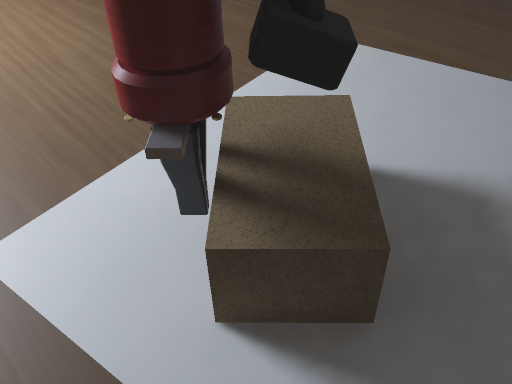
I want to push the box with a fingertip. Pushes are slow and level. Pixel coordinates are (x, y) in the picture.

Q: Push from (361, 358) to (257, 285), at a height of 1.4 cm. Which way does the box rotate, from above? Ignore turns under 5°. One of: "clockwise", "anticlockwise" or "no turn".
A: clockwise
